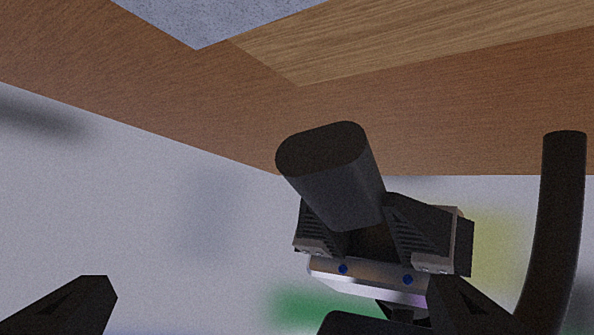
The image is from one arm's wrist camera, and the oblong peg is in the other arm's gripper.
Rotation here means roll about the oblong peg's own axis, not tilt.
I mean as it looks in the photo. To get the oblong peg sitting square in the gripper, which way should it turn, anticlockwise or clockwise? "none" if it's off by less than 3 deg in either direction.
Clockwise
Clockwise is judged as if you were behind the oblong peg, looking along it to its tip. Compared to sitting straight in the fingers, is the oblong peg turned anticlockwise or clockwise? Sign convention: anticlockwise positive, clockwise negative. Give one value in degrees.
-19
